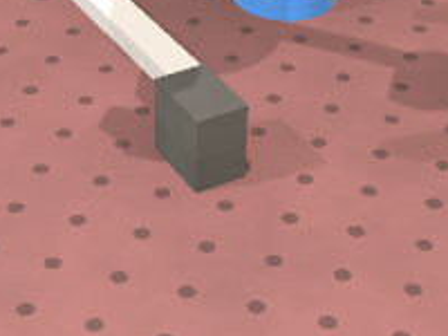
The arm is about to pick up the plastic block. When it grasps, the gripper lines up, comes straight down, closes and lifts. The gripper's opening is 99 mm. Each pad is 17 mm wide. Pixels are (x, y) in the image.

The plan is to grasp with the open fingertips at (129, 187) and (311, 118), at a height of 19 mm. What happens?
It's held firmly, and lifts cleanly.
